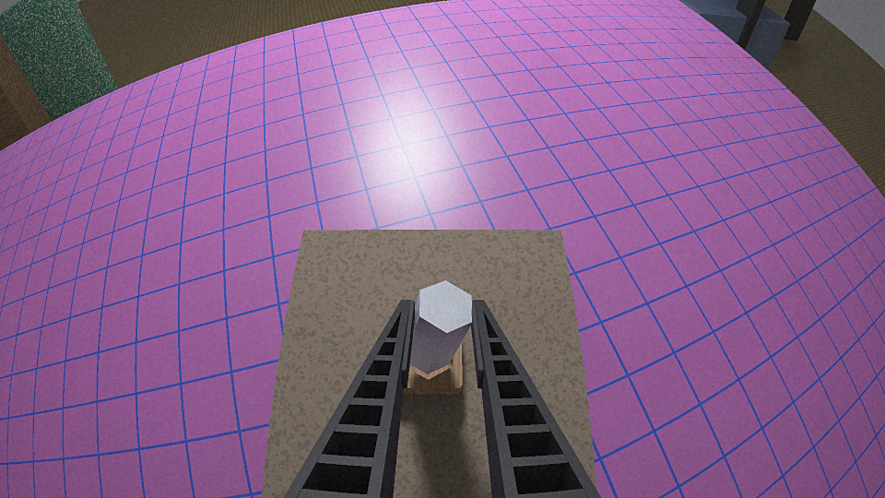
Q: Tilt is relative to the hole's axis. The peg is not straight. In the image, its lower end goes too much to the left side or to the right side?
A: left
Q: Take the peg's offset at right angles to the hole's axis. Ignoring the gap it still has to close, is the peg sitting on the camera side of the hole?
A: Yes
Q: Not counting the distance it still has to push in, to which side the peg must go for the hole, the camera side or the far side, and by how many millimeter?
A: To the far side, 2.6 mm.
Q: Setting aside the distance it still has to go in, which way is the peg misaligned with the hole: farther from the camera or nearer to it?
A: Nearer
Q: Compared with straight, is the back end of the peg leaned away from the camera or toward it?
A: Away from the camera
